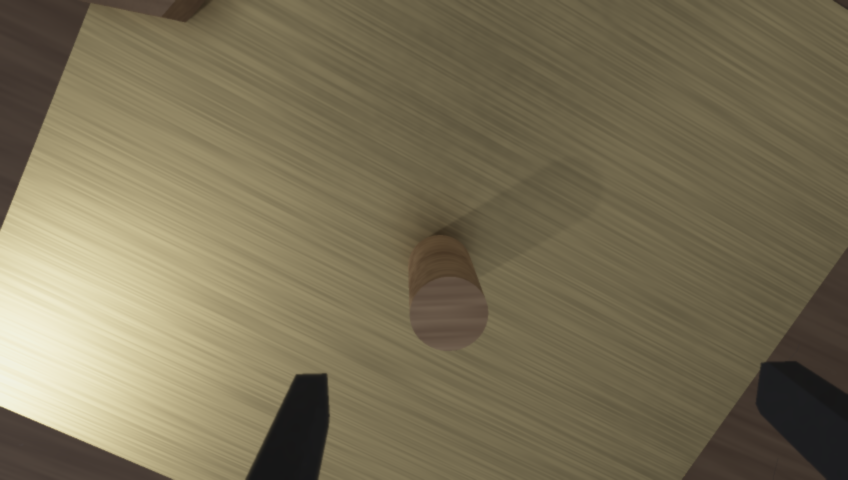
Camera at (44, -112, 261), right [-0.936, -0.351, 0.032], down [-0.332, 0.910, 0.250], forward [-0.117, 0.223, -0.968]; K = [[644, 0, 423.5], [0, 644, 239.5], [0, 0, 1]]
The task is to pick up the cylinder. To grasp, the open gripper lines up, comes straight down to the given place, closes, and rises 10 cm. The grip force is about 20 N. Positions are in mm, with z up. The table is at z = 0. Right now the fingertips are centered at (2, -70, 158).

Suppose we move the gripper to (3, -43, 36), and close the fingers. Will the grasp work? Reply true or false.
true

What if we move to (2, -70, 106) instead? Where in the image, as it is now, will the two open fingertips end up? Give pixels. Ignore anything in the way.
(351, 297) and (651, 290)
